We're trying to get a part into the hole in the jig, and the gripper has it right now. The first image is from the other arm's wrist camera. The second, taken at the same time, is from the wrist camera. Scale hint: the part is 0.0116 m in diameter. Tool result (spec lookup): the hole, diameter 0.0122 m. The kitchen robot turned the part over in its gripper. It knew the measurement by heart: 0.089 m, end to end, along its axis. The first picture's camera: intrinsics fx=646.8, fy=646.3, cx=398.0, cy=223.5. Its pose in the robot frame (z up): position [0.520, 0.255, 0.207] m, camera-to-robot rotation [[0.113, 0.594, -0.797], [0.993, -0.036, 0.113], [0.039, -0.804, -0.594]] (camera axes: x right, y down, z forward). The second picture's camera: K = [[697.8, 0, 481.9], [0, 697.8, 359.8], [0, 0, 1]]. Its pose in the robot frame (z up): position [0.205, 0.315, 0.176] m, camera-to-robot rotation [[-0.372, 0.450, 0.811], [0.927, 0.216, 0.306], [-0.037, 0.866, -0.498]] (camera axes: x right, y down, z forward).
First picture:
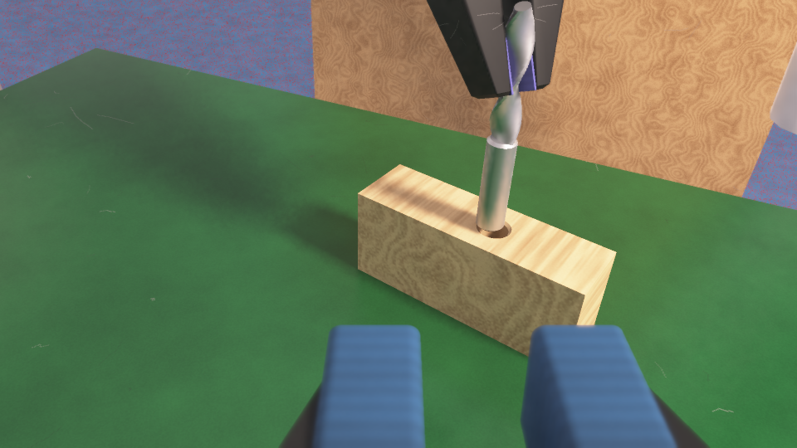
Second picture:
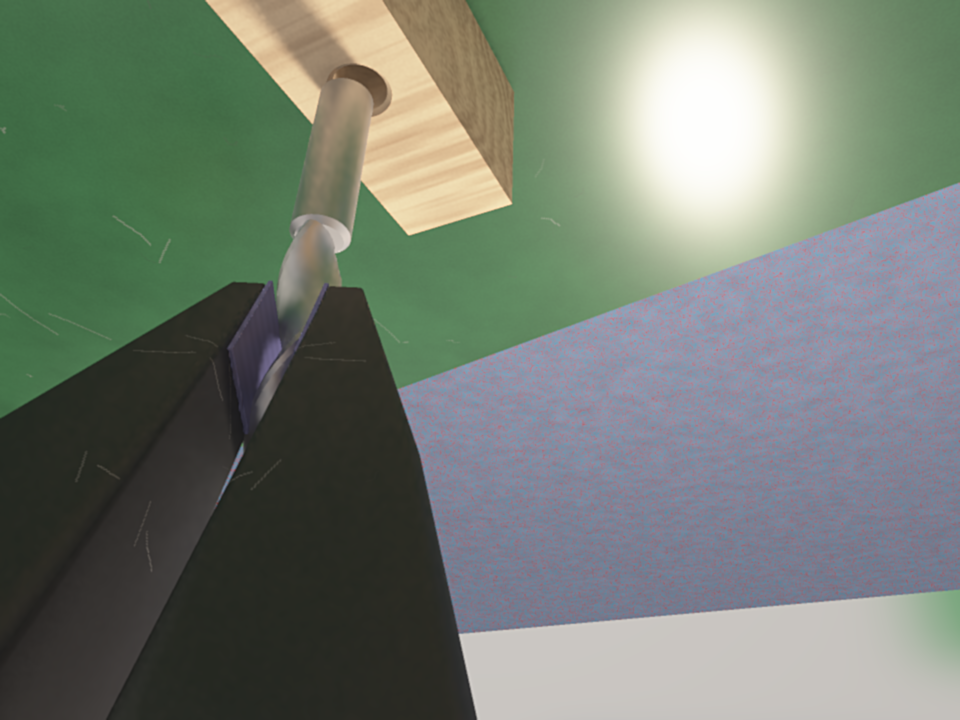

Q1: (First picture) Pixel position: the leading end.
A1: (489, 224)
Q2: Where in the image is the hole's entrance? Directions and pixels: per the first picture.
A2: (493, 227)
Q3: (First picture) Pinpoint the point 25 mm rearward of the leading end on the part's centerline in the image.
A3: (497, 172)
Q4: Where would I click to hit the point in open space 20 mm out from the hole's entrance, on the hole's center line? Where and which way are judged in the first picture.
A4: (500, 187)
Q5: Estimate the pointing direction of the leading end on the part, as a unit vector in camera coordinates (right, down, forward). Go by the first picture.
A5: [-0.04, 0.80, 0.59]
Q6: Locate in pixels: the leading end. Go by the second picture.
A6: (347, 96)
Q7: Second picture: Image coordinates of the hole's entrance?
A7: (359, 91)
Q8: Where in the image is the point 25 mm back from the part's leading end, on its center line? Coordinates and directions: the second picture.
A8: (330, 181)
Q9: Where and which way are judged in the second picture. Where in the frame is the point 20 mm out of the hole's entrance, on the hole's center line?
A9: (347, 156)
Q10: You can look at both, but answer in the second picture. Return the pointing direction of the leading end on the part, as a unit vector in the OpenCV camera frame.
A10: [0.04, -0.87, 0.50]
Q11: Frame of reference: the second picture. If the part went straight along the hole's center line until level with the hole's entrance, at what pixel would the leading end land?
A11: (348, 90)
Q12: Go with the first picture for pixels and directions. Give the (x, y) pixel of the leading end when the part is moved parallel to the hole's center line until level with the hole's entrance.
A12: (488, 228)
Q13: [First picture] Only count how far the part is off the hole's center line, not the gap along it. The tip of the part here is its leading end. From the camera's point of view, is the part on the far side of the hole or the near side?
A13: The near side
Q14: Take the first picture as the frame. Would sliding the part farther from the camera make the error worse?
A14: No
